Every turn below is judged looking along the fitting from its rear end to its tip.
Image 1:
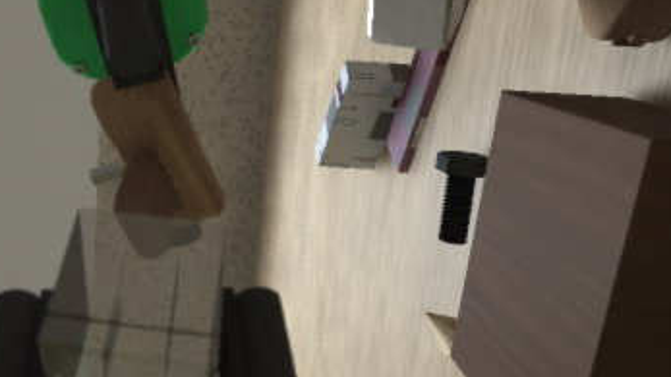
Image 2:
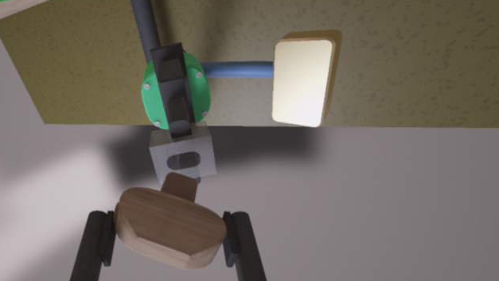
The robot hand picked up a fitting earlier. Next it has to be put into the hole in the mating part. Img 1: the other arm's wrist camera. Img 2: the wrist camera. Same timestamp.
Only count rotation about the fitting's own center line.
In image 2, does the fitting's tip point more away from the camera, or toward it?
Away

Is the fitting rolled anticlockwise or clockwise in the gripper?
Clockwise
